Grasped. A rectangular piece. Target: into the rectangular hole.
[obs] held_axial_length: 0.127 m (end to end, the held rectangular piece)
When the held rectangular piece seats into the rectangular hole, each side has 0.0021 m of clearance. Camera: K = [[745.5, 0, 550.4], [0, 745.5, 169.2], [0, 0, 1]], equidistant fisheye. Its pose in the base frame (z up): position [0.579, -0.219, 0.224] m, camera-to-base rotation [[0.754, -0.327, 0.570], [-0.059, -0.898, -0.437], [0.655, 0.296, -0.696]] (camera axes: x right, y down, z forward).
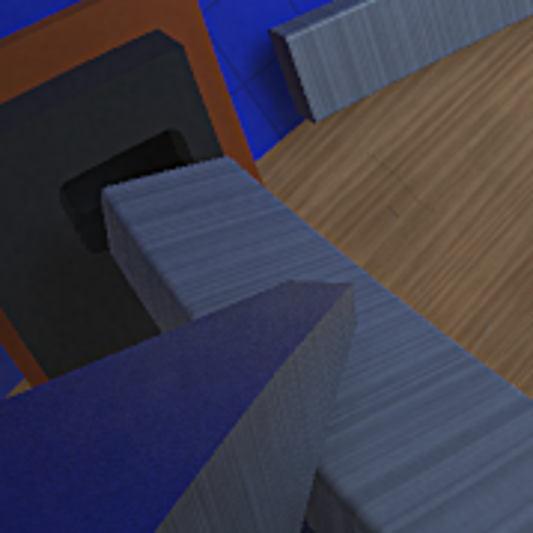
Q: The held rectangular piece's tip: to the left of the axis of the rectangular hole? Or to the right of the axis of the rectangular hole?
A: Right

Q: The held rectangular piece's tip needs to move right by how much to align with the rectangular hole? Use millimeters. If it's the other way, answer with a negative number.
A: -4.8

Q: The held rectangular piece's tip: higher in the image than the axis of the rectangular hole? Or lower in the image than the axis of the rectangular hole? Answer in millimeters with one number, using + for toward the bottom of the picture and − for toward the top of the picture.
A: -4.7

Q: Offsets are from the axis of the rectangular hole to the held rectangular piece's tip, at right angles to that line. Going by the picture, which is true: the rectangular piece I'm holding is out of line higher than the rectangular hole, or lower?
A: higher

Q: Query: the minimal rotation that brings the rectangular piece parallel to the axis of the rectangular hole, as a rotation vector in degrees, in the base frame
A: [-6, -5, 0]

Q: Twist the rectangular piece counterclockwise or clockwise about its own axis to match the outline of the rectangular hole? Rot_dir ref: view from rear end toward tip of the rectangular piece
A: Counterclockwise

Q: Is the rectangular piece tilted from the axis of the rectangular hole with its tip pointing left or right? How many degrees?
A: 5.7 deg left

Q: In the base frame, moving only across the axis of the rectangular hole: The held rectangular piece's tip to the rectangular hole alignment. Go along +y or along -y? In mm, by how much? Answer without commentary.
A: 4.3 mm -y

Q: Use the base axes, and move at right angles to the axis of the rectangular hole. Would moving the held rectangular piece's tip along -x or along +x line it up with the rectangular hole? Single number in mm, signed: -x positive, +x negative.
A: 5.1

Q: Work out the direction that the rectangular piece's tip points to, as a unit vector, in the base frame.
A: [-0.09, 0.11, -0.99]

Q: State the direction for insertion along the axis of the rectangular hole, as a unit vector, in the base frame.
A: [0.00, 0.00, -1.00]

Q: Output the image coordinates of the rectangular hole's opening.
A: [132, 191]

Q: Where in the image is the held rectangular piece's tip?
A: [171, 206]

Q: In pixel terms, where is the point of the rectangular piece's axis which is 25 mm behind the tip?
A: [218, 260]

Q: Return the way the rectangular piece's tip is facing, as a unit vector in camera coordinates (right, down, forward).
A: [-0.72, -0.36, 0.59]

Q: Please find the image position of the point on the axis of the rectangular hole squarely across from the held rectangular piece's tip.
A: [155, 232]

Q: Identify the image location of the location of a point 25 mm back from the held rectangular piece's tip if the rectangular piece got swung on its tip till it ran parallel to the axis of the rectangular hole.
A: [203, 252]
